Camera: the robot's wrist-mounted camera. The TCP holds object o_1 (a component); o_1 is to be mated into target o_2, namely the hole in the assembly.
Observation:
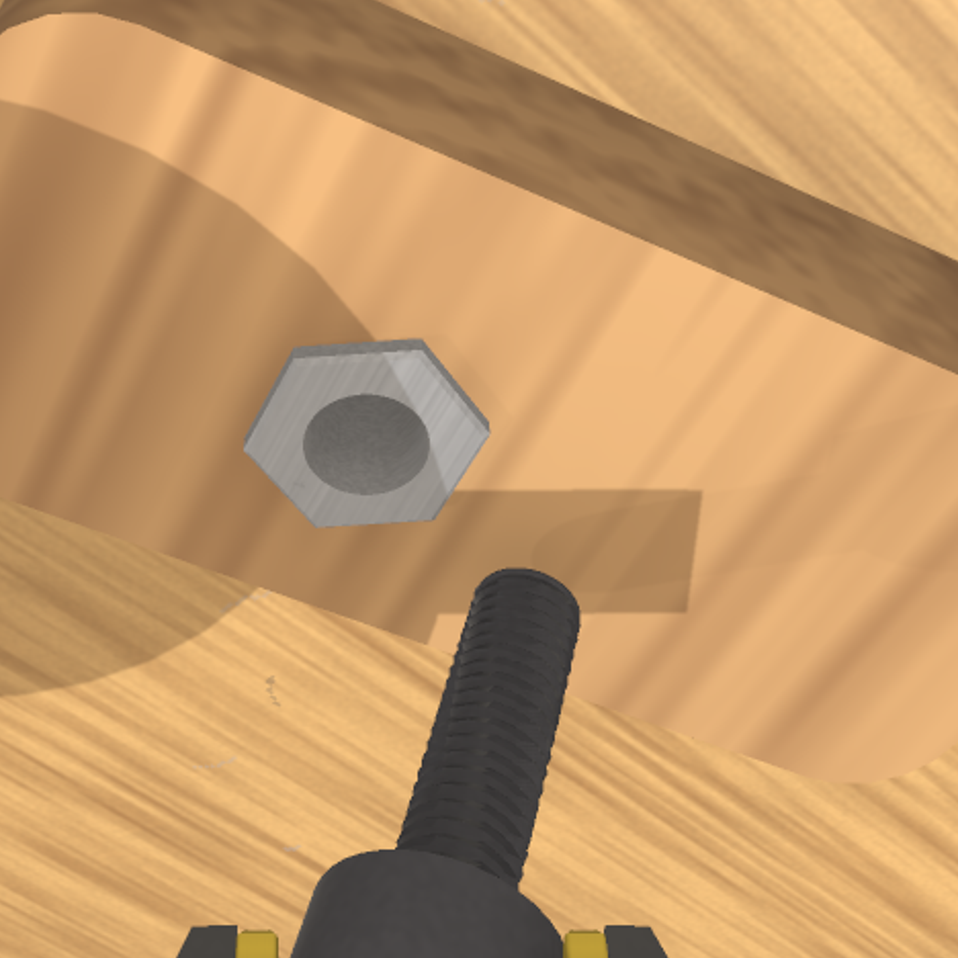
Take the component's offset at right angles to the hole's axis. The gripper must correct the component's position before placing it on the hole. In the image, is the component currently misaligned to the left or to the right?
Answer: To the right
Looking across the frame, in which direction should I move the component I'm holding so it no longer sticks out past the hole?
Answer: To the left.
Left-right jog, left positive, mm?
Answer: 11 mm
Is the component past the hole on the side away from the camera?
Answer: Yes
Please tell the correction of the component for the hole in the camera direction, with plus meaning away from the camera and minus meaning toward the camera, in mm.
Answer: -14 mm
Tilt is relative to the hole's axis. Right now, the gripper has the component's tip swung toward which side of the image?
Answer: Right
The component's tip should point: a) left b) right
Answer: a
